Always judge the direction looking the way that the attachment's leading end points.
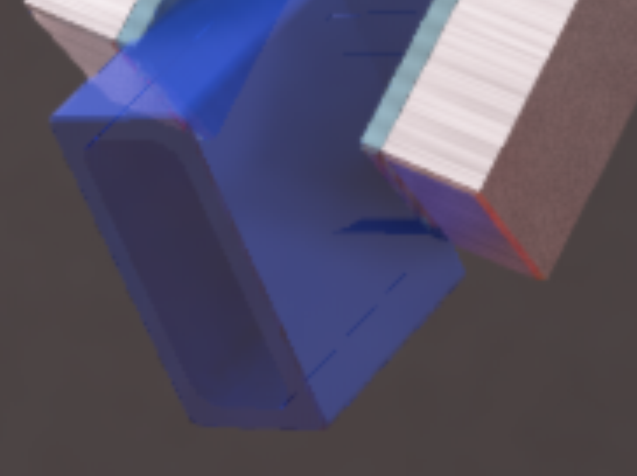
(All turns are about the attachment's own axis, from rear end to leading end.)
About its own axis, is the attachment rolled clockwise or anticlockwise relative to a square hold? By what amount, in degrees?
26.3° clockwise
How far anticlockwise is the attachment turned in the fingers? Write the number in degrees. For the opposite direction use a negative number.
-26.3
